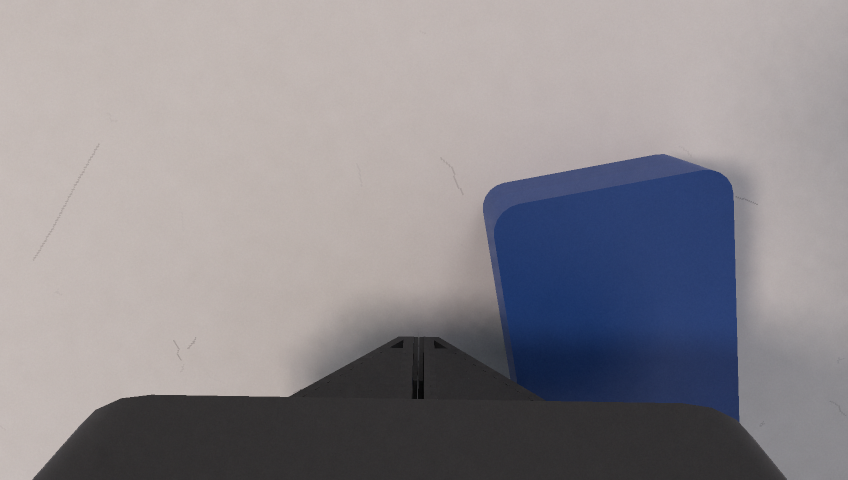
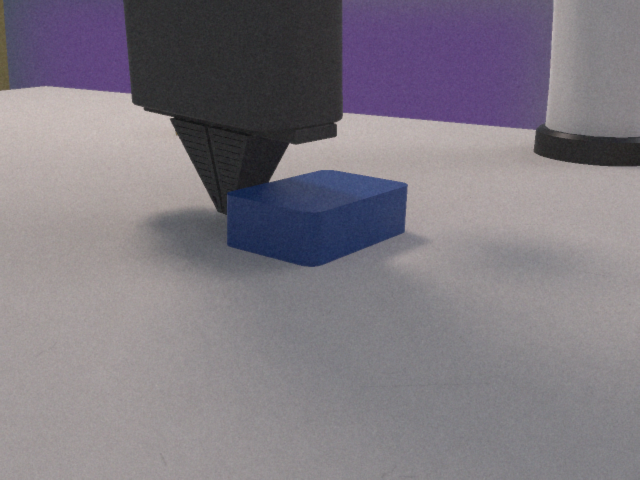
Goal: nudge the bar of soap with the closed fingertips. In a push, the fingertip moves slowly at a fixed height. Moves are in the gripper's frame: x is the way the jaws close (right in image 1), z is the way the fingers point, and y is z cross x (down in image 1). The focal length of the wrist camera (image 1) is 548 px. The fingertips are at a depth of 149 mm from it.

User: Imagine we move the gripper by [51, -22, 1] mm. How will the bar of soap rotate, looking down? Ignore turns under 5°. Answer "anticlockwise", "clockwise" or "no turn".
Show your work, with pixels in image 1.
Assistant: The push goes from [418, 359] to [614, 285].
In image 1, it goes mostly right.
The center of mass is at [608, 329]. Projected to the push's height, it's at [599, 317].
The push's line passes above the center of mass.
Pushing right, above the center of mass, turns it clockwise.
Answer: clockwise

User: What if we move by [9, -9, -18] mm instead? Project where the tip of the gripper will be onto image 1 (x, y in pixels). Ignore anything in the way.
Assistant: [454, 370]
